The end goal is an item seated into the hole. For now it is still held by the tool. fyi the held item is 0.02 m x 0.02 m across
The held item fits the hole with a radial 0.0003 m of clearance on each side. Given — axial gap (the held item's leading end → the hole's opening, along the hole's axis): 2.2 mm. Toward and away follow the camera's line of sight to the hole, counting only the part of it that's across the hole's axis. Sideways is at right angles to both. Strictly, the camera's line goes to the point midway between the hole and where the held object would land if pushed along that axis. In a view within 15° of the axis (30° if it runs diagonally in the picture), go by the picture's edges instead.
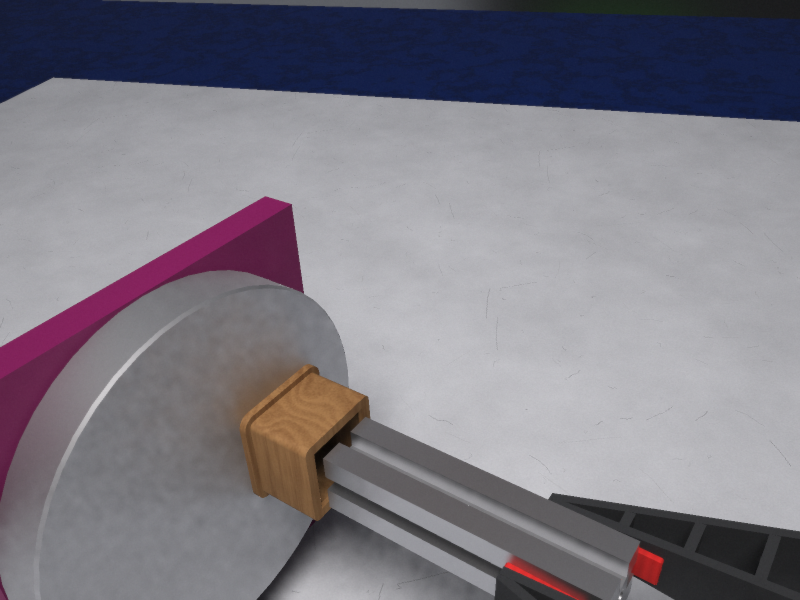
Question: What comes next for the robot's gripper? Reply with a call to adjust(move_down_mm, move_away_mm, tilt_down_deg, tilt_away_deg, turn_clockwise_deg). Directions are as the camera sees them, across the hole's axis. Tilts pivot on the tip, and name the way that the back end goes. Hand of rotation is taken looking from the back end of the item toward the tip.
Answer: adjust(-0.2, 0.1, 0, 0, 0)
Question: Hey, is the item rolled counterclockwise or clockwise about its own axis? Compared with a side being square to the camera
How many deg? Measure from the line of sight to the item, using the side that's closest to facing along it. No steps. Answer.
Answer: 35.7° clockwise
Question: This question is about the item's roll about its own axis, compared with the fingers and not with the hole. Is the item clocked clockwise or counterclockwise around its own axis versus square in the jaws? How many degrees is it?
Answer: 0.3° clockwise
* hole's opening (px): (342, 458)
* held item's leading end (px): (347, 461)
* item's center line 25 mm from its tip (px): (418, 496)
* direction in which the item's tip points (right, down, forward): [-0.82, -0.29, 0.49]
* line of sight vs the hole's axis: 61.2°
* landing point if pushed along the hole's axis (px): (341, 458)
